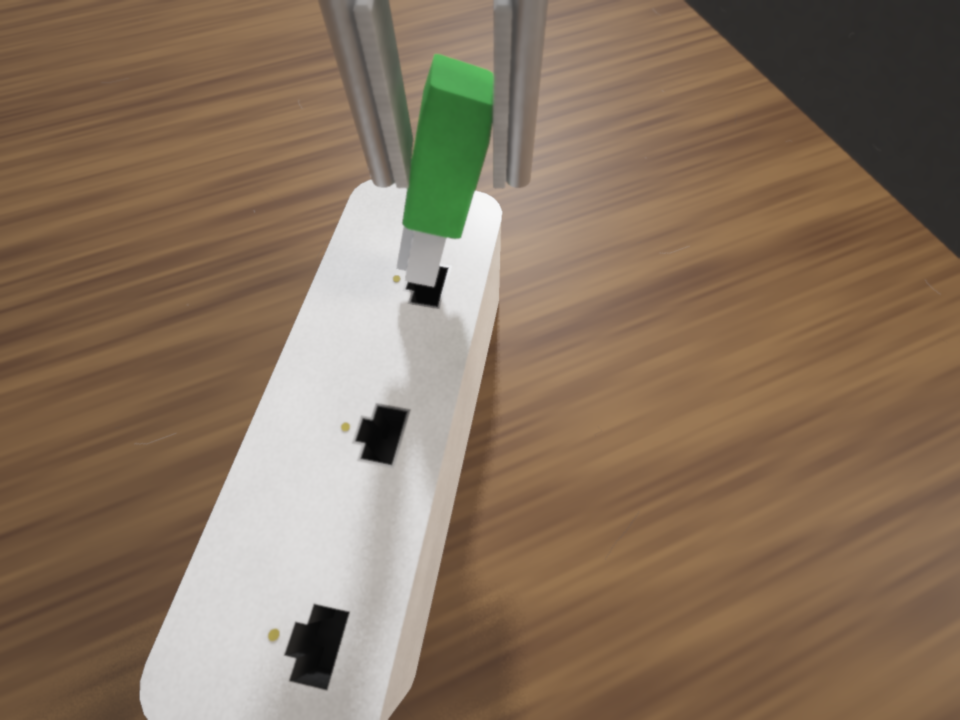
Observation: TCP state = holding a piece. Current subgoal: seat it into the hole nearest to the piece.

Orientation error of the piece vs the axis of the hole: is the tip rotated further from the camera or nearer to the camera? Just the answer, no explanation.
nearer
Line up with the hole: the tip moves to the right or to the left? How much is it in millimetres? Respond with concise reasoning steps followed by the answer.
Tip at [420, 267], hole at [430, 284]
Gap along the axis ≈ 6.2 mm
Pushed straight in, it lands at [424, 283]
Its miss has a component of 5.4 px to the left
Scale that way ≈ 4.13 px/mm
Offset = 5.4 / 4.13 = 1.3 mm
So: right, 1.3 mm
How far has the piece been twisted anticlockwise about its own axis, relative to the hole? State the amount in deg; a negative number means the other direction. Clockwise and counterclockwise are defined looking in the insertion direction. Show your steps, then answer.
Across its tip, its midline runs from [401, 263] to [439, 271]
Matched to the hole, that would run from [402, 261] to [439, 273]
So it's rolled about 11° anticlockwise
So: +11
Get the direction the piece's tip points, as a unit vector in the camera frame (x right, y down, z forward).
[-0.29, 0.60, 0.74]
